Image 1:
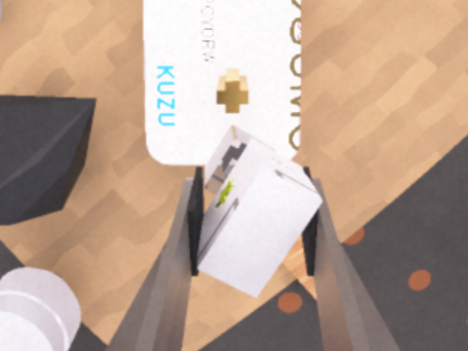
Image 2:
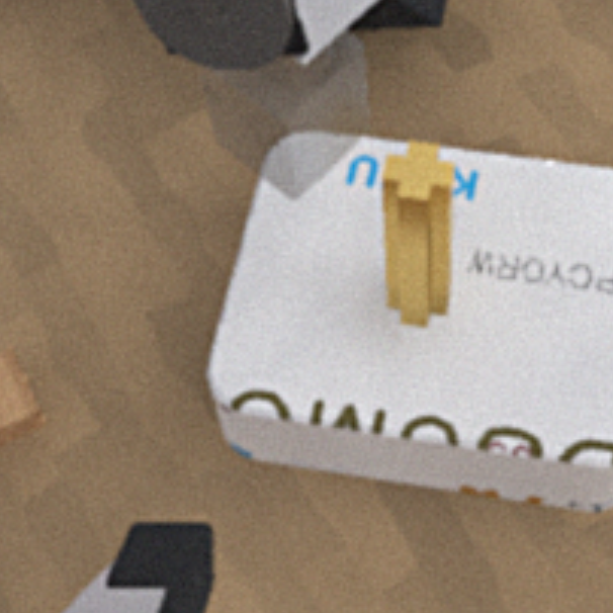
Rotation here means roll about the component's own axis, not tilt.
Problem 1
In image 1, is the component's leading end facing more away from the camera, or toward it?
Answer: Away
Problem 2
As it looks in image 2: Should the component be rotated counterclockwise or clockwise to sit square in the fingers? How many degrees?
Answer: 32° counterclockwise
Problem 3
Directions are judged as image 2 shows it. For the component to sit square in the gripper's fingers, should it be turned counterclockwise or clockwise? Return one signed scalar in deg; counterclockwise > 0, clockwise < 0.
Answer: 32
